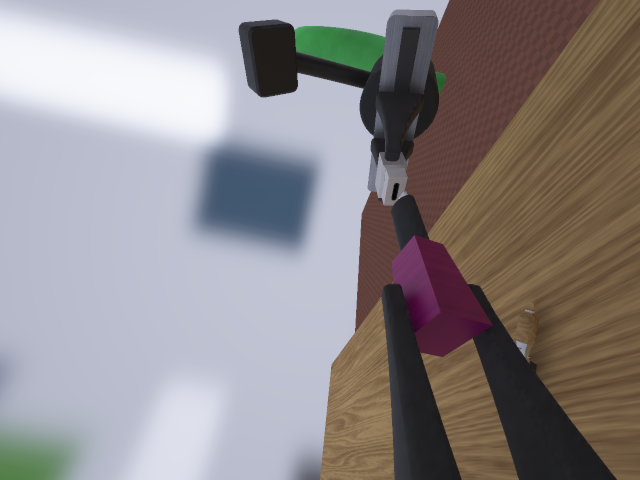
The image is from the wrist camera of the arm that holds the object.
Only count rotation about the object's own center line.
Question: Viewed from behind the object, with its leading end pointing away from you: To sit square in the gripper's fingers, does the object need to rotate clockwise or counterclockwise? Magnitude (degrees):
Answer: 20° counterclockwise
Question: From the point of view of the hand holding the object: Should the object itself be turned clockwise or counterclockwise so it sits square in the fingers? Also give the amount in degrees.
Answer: 20° counterclockwise
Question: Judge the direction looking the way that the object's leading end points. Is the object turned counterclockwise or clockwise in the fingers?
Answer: Clockwise
